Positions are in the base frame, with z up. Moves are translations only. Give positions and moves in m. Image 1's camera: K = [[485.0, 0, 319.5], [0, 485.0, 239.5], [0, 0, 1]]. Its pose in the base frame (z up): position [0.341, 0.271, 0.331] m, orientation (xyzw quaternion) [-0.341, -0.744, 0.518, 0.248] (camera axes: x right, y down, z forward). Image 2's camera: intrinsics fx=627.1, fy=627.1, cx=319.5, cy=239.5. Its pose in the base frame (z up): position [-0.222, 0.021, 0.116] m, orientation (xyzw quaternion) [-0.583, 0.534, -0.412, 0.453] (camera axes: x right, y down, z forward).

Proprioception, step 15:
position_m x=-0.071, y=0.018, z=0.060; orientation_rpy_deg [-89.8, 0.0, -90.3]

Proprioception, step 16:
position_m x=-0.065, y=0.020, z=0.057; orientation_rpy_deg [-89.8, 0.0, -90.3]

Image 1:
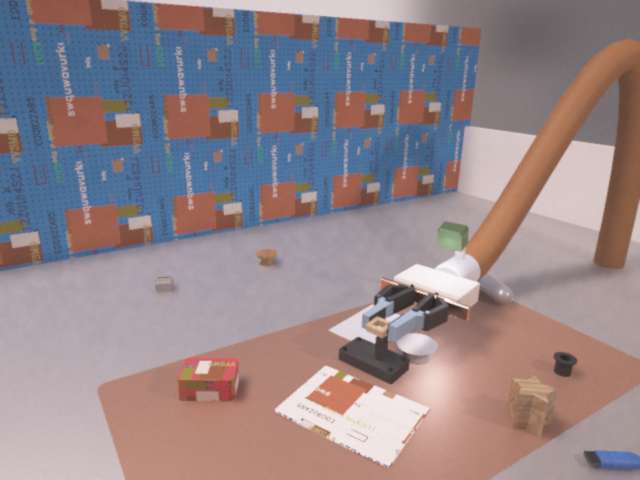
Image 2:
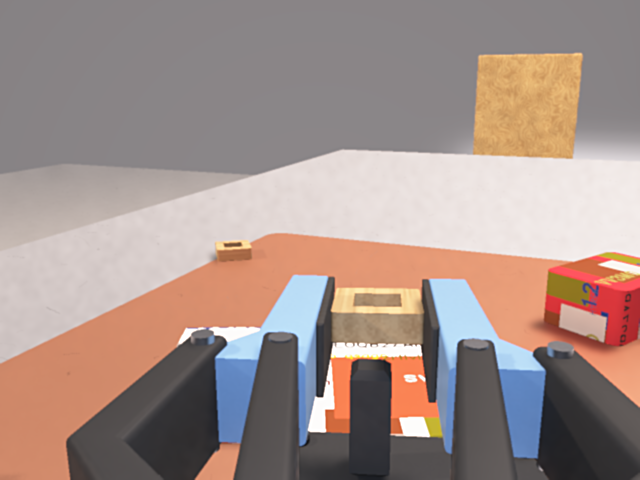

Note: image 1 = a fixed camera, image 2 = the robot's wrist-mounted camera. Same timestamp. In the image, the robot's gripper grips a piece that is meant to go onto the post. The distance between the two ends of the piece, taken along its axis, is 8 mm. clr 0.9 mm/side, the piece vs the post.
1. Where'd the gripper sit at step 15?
x=-0.071, y=0.018, z=0.060

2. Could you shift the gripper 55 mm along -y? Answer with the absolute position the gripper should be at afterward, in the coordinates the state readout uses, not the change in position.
x=-0.065, y=-0.035, z=0.057
